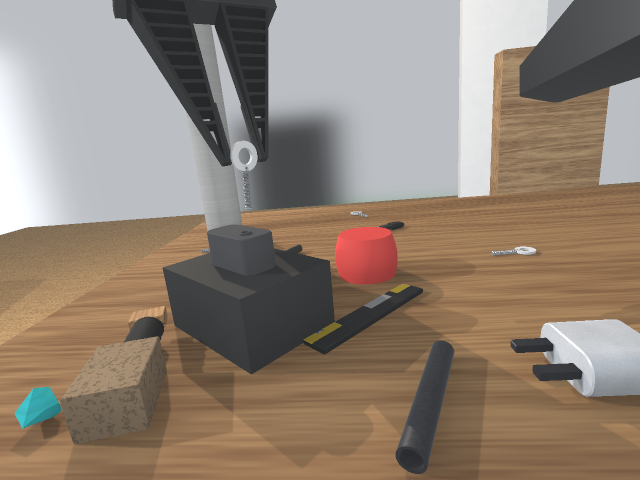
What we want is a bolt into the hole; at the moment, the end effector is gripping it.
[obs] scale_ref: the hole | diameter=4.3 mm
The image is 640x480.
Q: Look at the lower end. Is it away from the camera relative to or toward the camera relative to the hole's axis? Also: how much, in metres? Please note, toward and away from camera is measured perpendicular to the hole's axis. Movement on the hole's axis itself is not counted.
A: Can't tell exactly from this view: probably between 0.014 m toward and 0.001 m toward. A closer look or another angle would help.
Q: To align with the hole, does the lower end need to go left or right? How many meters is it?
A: 0.004 m left
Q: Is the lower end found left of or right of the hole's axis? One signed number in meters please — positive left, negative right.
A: -0.004
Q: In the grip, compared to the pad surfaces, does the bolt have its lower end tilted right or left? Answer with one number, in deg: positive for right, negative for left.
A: -4
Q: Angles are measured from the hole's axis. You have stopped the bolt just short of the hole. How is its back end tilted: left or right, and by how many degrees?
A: Right, 3°
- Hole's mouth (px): (245, 231)
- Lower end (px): (248, 208)
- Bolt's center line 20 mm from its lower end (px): (245, 175)
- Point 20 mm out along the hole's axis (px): (240, 200)
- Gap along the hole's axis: 0.015 m
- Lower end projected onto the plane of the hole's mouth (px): (251, 232)
